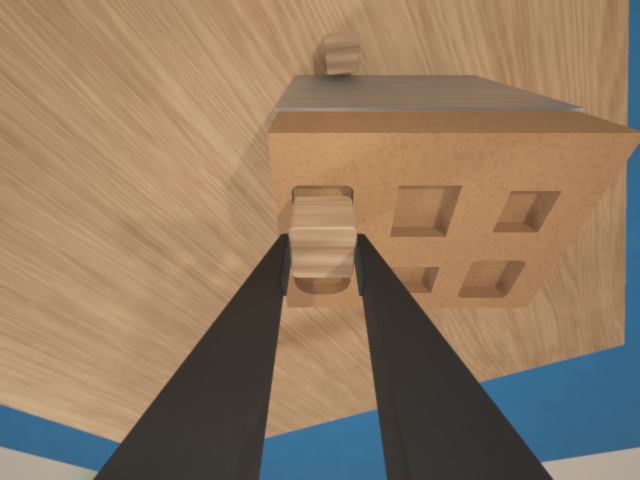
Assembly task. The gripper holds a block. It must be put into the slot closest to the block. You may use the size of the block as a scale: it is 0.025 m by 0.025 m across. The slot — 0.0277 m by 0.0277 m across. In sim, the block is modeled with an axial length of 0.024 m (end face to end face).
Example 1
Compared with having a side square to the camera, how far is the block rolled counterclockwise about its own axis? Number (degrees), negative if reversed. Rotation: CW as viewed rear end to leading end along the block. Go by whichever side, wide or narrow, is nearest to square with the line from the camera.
0
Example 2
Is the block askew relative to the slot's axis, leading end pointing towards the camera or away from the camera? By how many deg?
0°
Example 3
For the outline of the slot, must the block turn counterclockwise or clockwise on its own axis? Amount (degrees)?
0°
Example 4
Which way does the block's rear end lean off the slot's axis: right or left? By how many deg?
0°
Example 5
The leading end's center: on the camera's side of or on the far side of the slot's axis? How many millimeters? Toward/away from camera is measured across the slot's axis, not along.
0.5 mm to the far side
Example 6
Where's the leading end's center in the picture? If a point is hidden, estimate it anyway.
[322, 220]
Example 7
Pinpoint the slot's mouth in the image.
[322, 212]
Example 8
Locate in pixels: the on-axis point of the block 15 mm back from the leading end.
[322, 240]
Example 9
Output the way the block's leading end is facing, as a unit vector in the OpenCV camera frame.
[0.00, -0.61, 0.79]
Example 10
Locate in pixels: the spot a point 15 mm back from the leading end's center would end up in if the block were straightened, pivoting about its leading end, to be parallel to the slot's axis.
[322, 240]
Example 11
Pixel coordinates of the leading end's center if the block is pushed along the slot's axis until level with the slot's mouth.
[322, 213]
